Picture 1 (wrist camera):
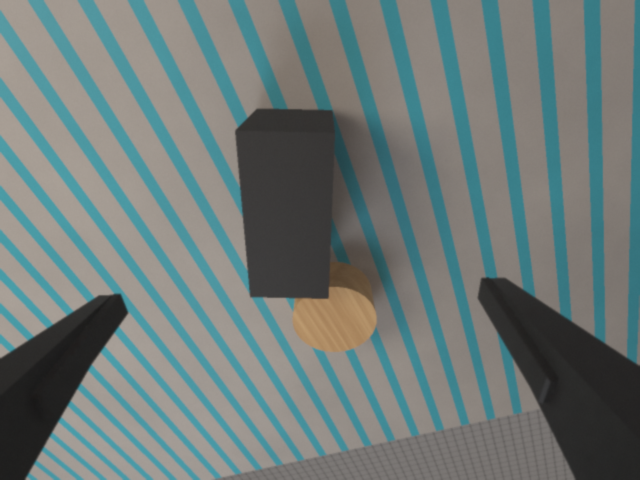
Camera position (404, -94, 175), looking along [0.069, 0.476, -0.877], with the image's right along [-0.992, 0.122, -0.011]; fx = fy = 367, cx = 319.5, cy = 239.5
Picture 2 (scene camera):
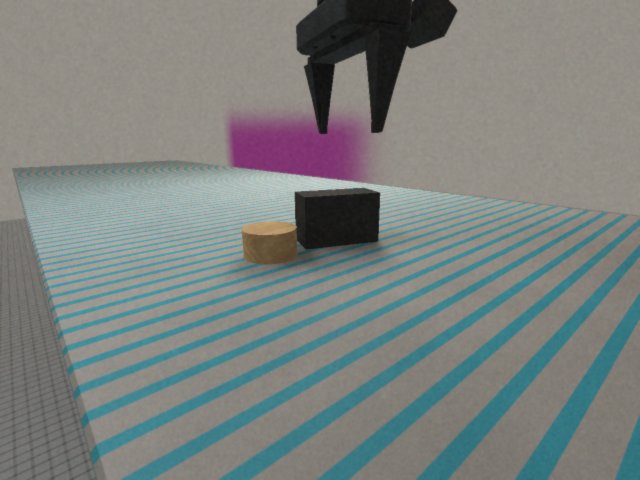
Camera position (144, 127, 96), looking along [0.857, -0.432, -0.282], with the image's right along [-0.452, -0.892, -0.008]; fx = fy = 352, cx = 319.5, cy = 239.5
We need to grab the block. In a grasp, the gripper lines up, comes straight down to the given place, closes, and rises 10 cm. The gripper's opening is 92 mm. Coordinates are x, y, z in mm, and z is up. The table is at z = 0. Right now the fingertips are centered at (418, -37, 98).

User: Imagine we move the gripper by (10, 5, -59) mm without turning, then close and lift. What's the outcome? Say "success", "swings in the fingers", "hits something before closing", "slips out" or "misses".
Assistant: success

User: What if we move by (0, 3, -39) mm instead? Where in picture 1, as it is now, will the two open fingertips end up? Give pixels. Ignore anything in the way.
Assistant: (180, 240) and (436, 227)

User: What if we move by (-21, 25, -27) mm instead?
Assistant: (244, 305) and (505, 294)

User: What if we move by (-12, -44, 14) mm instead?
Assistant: (58, 143) and (609, 109)

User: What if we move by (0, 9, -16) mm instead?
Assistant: (159, 292) and (455, 279)
